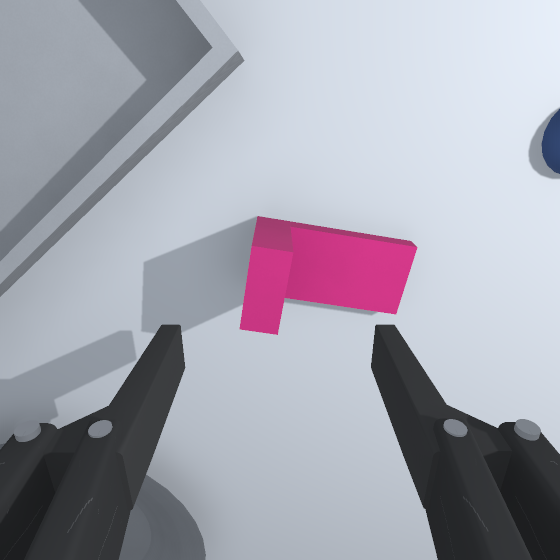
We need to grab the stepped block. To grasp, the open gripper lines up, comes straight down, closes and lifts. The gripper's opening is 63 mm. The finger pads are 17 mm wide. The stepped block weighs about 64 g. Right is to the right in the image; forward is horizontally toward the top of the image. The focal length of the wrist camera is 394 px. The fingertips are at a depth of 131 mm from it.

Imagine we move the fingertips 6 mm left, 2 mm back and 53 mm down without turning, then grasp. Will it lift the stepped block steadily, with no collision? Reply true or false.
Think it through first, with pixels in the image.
Open fingertips: (196, 287) and (334, 287)
Their height above the table: 47 mm
Way in: clear.
The fingers overlap it by 6 mm from their tips.
Width at the pads: 20 mm
Once gripped, the pads press on it head-on.
Weight: about 64 g
Center of mass: (303, 269), 20 mm horizontally from the middle of where it's gripped
The pads can hold that.
Answer: true

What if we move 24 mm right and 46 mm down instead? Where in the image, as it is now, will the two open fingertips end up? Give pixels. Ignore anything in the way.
(260, 289) and (403, 289)

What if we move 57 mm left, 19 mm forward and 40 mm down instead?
(59, 254) and (214, 254)

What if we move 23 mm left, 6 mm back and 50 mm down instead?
(158, 298) and (296, 298)

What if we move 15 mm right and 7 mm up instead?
(227, 359) and (426, 359)

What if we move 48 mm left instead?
(36, 347) and (227, 347)

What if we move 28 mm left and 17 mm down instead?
(118, 322) and (288, 322)

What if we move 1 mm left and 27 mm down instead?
(196, 309) and (355, 309)
